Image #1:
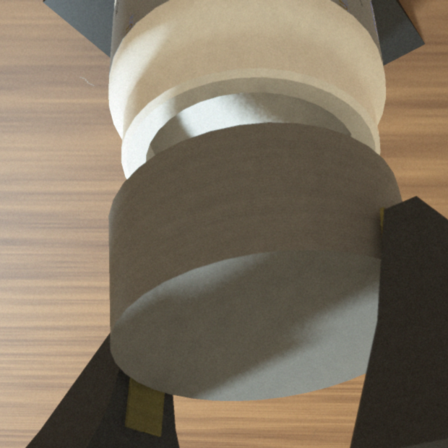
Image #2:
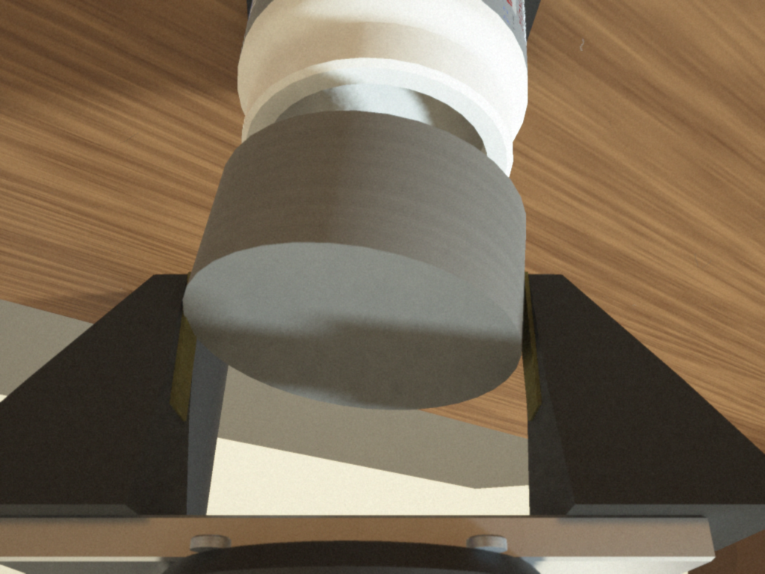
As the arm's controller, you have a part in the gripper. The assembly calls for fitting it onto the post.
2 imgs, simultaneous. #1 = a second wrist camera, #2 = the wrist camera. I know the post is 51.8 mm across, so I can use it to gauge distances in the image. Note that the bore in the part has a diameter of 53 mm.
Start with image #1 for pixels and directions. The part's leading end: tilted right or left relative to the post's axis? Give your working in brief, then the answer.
Leading end at [256, 223]
20 mm back along its center line: [269, 313]
If it were straight, that would be at [261, 315]
The difference has a component of 7.5 px right
At about 5.59 px/mm, that's 7.5 / 5.59 = 1.3 mm
Its back end leans asin(1.3 / 20) = 4° that way, so its leading end points left
Answer: left

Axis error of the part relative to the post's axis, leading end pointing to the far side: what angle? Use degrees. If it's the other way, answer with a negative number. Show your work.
If it were straight, the part would be seen about 56° from end-on
It's seen about 55° from end-on
Its back end leans 56 - 55 = 1° to the near side, so its leading end points to the far side
Answer: 1

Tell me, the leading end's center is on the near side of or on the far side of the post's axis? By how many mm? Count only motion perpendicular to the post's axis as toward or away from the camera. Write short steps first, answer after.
Image #1: leading end at [256, 223], post at [252, 168]
Image #2: leading end at [371, 220], post at [376, 165]
Let g be the gap along the axis, d the offset away from image #1's camera, and s the offset to the right in image #1
s ≈ 0.1 mm
In image #1 it looks 10.5 mm out along the axis: 0.78 g + 0.62 d = 10.5
In image #2 it looks 10.0 mm out along the axis: 0.77 g - 0.51 d - 0.37 s = 10.0
Solving: g = 13.2 mm, d = 0.3 mm
Answer: 0.3 mm to the far side
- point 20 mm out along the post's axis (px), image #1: [257, 252]
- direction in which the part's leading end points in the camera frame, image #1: [-0.13, -0.85, 0.51]
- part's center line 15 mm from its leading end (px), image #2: [359, 290]
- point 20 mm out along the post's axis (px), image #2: [368, 253]
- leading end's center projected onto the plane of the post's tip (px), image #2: [376, 164]
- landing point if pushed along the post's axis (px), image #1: [253, 169]
